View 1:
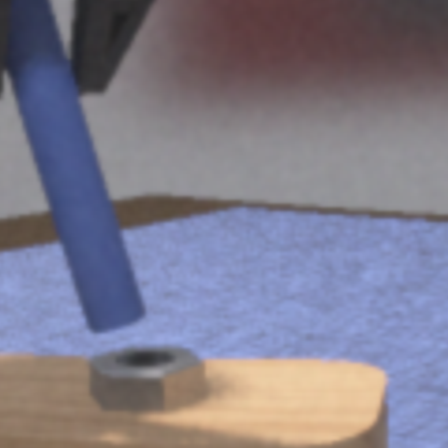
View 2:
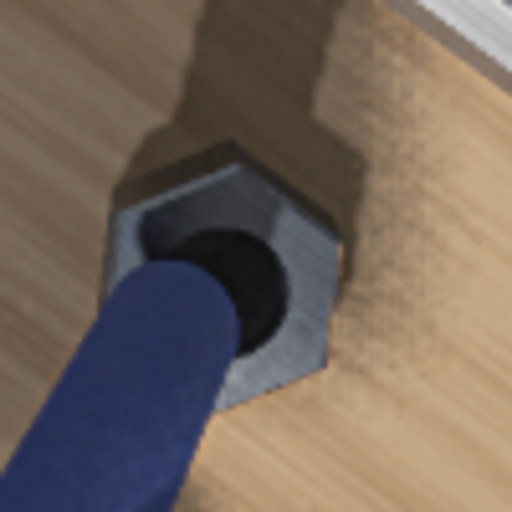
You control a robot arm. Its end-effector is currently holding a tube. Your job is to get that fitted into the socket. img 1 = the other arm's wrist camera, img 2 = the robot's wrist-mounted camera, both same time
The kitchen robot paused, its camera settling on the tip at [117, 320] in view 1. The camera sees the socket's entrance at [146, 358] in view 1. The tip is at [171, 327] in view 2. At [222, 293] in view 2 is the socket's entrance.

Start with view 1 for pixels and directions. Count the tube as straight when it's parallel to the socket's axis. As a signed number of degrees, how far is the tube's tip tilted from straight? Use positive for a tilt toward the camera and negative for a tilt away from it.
-5°
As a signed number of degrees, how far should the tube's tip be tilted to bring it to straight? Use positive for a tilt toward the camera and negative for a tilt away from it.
+5°
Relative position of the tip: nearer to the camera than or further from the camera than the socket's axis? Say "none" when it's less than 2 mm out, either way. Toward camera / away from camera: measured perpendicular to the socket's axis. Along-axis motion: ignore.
none
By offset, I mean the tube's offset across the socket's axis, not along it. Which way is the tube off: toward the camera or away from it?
Toward the camera, 1 mm.
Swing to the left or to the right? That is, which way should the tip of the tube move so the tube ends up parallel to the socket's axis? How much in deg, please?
left, 14°
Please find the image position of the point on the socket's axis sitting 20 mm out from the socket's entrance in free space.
[138, 223]
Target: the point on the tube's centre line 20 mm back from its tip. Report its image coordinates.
[75, 189]
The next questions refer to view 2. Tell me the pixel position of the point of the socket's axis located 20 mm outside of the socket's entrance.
[261, 419]
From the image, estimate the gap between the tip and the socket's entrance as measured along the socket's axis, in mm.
6 mm
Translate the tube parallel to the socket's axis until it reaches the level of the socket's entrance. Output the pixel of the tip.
[163, 292]
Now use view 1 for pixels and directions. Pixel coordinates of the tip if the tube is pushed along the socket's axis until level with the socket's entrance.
[120, 362]
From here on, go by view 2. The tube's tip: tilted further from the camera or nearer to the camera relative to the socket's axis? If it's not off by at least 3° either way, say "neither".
further
